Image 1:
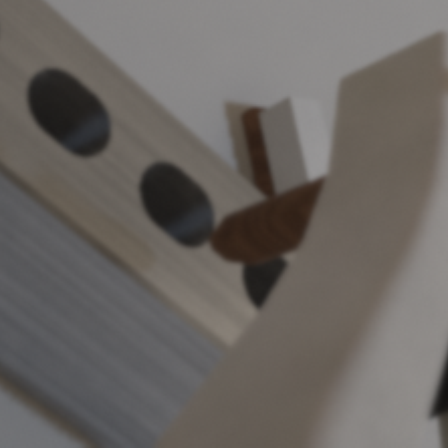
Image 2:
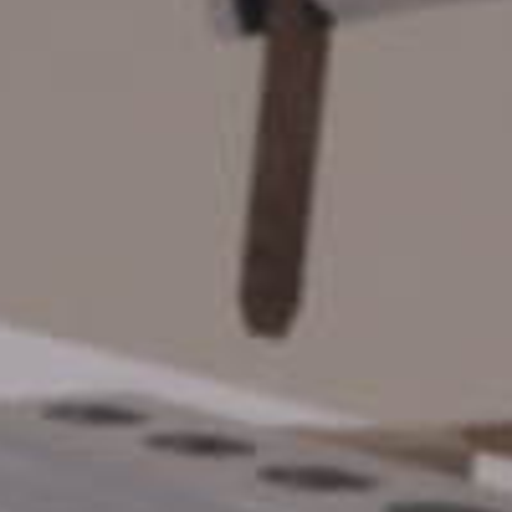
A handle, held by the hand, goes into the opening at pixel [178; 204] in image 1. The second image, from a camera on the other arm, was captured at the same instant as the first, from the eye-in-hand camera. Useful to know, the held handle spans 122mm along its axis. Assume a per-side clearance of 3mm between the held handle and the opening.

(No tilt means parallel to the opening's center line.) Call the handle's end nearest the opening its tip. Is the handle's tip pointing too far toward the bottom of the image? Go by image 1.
No
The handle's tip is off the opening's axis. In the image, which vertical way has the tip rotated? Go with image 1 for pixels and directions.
Up
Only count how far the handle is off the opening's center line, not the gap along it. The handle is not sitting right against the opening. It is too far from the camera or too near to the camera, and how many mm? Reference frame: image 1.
Too near to the camera, by 7 mm.
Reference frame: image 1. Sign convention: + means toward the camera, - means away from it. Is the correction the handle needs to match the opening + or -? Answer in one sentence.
The correction is -.
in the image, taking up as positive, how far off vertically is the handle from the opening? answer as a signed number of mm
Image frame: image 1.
-8 mm
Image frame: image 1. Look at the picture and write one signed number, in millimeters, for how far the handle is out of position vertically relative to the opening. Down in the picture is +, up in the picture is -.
+8 mm
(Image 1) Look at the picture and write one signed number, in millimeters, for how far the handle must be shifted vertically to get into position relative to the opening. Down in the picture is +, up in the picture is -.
-8 mm
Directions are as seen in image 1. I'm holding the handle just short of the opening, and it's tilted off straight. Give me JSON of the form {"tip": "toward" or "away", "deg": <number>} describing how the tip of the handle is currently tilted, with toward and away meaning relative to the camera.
{"tip": "away", "deg": 4}
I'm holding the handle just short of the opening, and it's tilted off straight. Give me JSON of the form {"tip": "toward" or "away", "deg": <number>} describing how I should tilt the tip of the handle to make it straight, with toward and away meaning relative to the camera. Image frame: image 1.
{"tip": "toward", "deg": 4}
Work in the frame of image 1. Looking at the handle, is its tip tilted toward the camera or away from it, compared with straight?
away
